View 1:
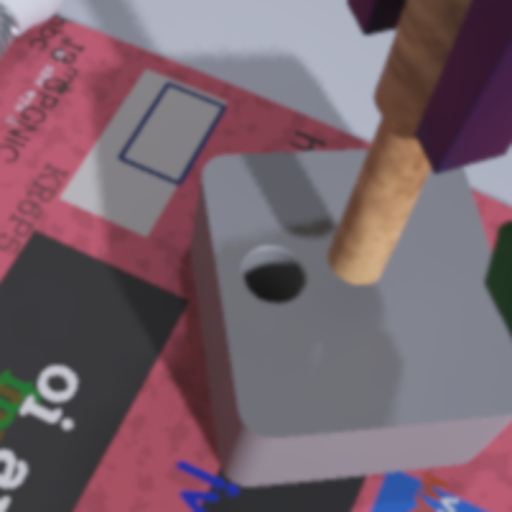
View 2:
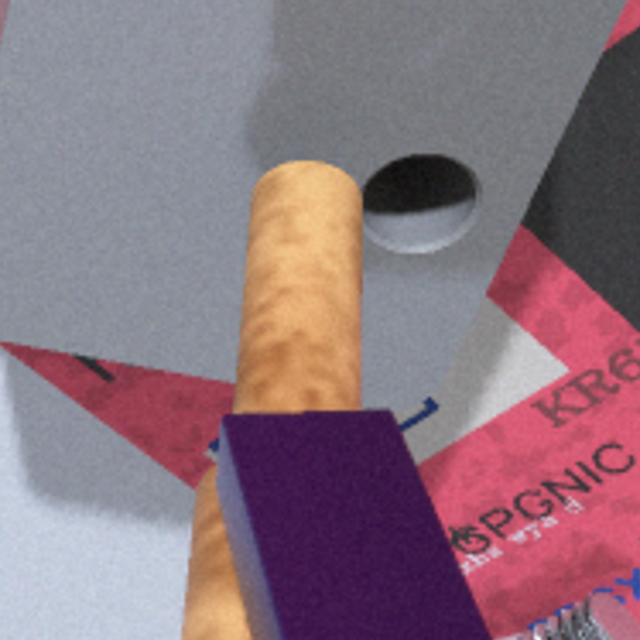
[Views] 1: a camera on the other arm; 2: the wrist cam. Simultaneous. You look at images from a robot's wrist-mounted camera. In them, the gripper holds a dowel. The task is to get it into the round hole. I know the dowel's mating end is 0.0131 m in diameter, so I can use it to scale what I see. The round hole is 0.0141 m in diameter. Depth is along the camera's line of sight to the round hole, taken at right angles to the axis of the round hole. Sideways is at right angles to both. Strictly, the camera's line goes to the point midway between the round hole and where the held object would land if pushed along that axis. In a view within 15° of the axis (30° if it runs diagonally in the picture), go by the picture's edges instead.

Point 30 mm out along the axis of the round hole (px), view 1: [297, 199]
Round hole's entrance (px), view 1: [273, 274]

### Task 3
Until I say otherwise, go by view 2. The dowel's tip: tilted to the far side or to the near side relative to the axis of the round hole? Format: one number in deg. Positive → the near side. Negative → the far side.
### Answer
5

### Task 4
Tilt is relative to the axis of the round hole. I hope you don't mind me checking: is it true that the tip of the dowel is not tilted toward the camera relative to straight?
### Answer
No
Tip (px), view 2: [306, 202]
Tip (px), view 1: [354, 261]

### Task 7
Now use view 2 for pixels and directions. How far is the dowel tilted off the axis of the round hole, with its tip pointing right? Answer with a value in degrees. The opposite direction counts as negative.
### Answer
9
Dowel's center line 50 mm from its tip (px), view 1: [428, 90]

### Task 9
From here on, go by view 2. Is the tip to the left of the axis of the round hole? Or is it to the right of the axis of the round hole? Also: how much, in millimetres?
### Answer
Left, 13.0 mm

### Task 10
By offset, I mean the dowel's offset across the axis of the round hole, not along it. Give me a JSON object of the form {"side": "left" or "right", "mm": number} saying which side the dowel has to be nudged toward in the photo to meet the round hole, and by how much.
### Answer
{"side": "right", "mm": 13.0}
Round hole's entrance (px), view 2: [419, 204]
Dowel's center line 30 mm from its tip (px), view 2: [297, 391]
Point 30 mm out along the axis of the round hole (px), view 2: [464, 360]

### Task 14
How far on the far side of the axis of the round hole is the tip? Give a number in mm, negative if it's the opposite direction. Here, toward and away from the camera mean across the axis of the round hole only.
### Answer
-10.9

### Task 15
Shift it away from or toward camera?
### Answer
Away
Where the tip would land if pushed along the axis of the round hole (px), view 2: [298, 159]
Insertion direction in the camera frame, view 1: [-0.01, 0.48, 0.88]
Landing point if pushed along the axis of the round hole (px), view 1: [345, 282]

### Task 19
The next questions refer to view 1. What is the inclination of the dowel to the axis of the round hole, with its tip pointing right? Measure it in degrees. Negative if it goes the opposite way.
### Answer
-1
